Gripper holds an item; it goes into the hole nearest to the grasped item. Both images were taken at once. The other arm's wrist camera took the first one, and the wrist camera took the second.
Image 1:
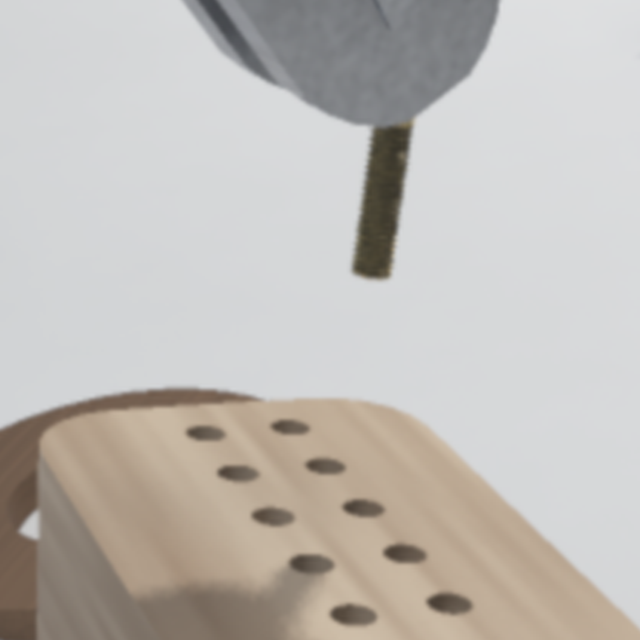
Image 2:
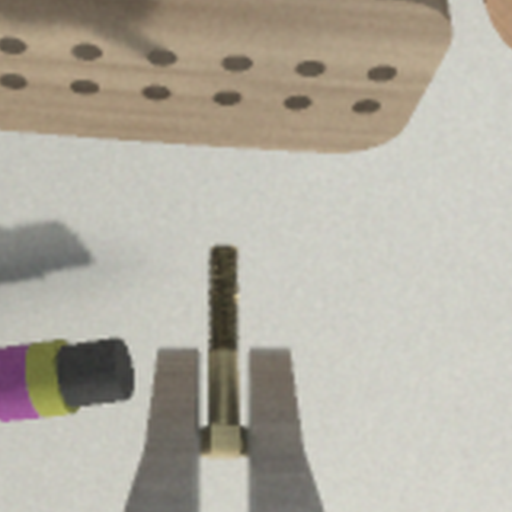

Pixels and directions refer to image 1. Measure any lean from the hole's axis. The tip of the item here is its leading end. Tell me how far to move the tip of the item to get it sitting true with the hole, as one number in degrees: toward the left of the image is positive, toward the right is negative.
-3°

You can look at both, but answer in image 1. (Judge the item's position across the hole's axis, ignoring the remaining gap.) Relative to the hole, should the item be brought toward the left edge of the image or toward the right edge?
It should be brought toward the right edge.

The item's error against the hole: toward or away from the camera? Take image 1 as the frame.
Toward

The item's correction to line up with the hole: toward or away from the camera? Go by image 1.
Away

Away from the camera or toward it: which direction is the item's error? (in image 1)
Toward the camera.
